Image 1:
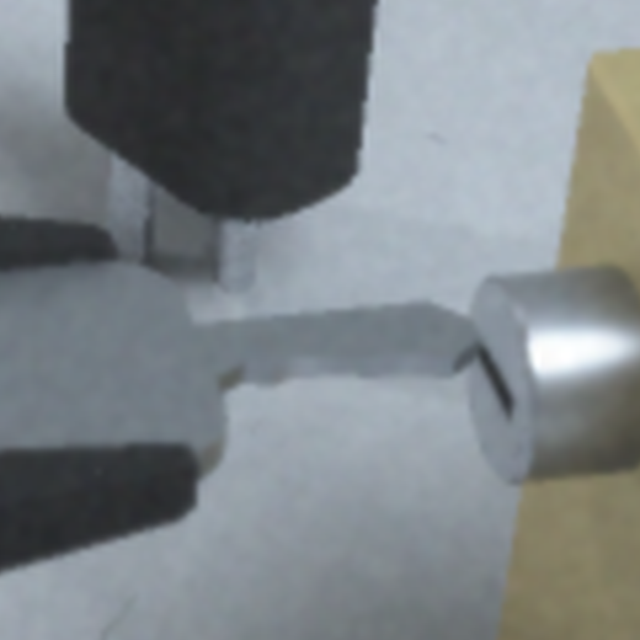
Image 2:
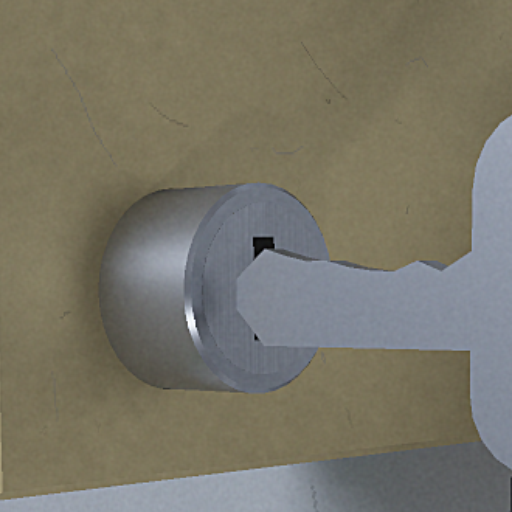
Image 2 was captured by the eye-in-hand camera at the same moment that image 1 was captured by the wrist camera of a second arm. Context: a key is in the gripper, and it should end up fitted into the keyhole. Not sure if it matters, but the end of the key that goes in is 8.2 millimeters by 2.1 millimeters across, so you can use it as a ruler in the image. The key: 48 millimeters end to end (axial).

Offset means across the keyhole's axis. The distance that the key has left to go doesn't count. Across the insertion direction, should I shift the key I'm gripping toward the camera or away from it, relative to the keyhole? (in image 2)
I should shift it away from the camera.
